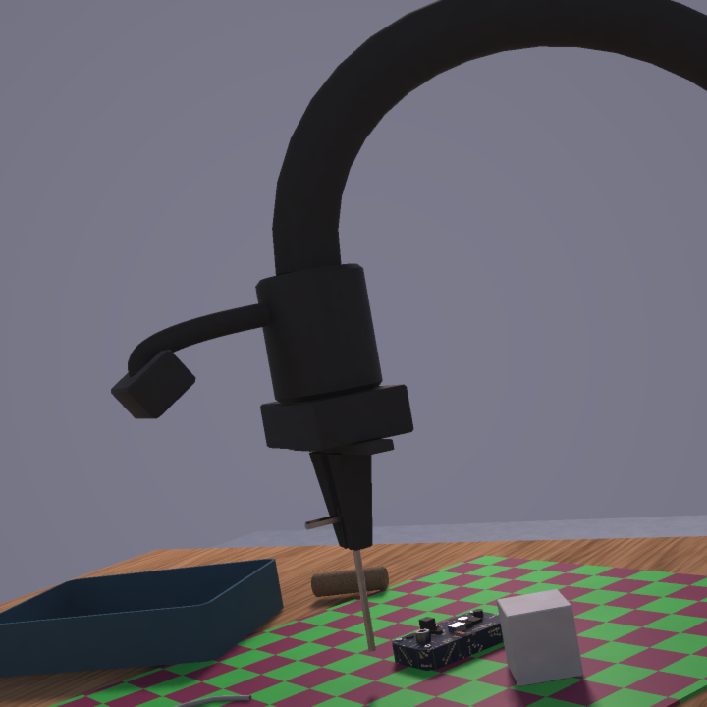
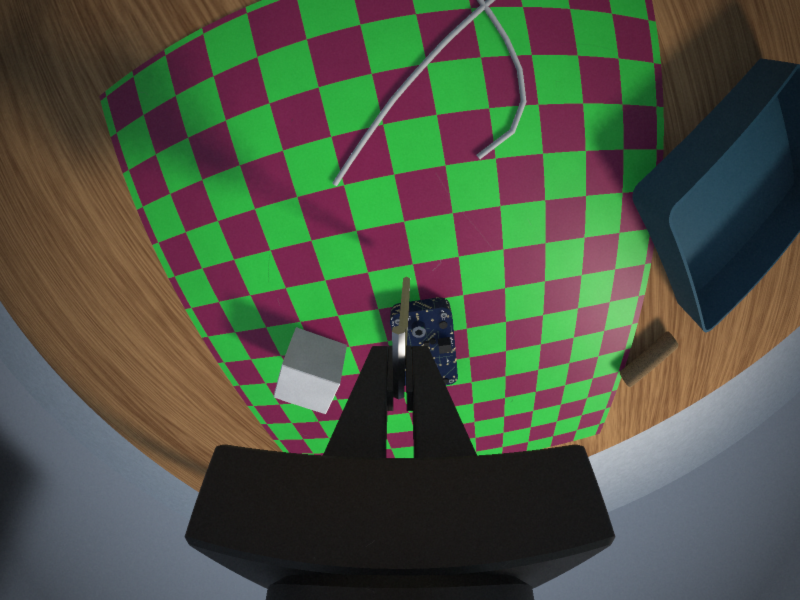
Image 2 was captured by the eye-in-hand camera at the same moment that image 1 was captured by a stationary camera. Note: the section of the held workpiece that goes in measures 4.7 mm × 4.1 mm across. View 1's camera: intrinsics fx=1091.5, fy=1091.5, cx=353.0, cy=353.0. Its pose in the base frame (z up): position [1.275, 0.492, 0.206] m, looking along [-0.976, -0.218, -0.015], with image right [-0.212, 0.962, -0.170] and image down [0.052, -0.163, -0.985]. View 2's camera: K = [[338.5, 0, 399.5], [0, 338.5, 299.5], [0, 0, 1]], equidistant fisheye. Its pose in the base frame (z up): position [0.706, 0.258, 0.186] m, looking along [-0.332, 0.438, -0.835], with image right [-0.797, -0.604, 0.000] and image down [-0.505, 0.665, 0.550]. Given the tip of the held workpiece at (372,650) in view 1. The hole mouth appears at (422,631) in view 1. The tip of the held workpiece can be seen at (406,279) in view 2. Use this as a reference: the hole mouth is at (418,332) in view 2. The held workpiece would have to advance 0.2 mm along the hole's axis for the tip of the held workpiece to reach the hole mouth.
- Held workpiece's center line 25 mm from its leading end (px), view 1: (365,609)
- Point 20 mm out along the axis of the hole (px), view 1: (416,599)
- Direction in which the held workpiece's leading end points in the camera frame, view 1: [0.15, 0.99, 0.06]
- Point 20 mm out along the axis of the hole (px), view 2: (420,353)
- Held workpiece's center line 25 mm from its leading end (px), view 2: (404,304)
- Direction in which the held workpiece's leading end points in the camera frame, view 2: [0.05, -0.55, 0.84]
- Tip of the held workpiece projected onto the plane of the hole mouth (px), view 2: (406,279)
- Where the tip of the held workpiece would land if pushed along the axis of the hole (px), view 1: (372,650)
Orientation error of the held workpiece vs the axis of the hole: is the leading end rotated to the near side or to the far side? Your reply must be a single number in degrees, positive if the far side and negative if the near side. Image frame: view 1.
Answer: 3
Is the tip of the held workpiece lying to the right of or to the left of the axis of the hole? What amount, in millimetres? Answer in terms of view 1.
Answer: 32 mm left
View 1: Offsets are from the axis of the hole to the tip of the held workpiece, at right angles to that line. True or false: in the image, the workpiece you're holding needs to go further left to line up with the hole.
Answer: False
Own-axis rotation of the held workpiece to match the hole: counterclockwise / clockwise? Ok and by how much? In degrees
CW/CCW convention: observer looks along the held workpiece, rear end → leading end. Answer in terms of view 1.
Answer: Unclear from this view: somewhere between 4 deg clockwise and 30 deg counterclockwise. A closer look or another angle would help.
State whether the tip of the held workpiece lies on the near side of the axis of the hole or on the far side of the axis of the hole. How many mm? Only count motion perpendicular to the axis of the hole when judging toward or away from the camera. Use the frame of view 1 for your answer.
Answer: 23 mm to the near side
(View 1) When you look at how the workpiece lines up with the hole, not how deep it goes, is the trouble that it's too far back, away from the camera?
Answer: No
